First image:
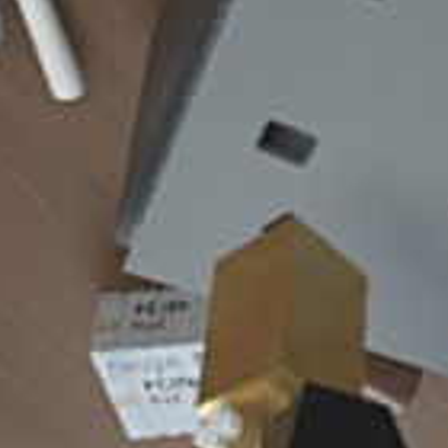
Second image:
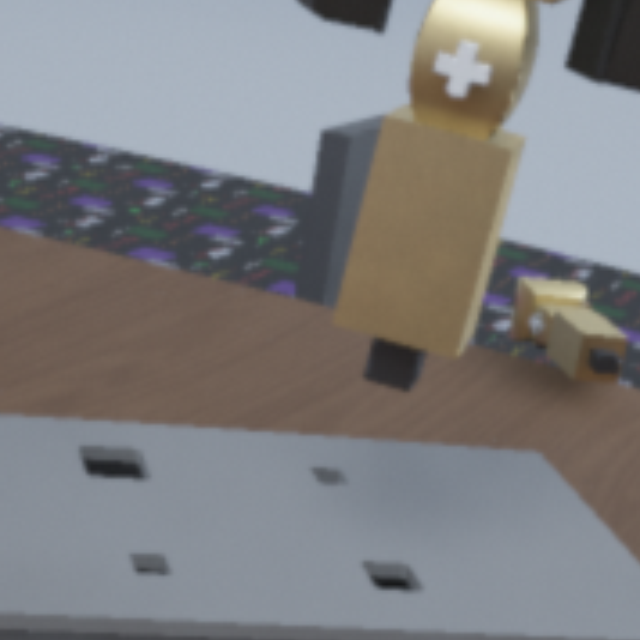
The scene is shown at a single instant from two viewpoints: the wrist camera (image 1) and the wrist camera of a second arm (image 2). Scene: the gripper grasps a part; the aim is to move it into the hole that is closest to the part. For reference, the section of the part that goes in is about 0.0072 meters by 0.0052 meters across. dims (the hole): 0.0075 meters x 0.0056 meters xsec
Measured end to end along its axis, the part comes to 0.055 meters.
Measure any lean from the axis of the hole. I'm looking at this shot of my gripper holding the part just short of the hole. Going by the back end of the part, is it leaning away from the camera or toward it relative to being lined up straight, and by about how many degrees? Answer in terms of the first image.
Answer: Away from the camera, 4°
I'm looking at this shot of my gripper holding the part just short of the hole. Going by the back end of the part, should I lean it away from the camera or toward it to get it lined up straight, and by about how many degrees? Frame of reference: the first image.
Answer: Toward the camera, 4°
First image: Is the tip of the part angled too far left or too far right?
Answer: Too far right
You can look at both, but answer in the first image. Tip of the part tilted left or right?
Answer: Right
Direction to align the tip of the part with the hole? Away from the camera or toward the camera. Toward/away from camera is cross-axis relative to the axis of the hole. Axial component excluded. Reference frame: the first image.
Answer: Away
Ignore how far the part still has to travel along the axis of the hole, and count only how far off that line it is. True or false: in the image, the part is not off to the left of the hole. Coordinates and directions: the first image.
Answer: True
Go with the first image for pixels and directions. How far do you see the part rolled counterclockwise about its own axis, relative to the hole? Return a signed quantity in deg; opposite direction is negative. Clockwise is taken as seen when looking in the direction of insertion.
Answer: -25
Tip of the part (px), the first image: (295, 235)
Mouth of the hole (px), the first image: (287, 143)
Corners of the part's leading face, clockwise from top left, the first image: (259, 227), (290, 209), (330, 243), (299, 260)
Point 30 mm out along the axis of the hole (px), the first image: (277, 299)
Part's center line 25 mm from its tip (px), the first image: (280, 398)
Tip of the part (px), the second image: (391, 378)
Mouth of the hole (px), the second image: (392, 576)
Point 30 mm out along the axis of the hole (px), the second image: (441, 312)
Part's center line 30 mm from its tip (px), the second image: (464, 101)
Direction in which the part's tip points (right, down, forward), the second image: [-0.24, 0.89, 0.39]
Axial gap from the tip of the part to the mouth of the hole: 22.2 mm
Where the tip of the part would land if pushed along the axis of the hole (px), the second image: (357, 572)
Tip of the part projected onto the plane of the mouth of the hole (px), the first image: (300, 123)
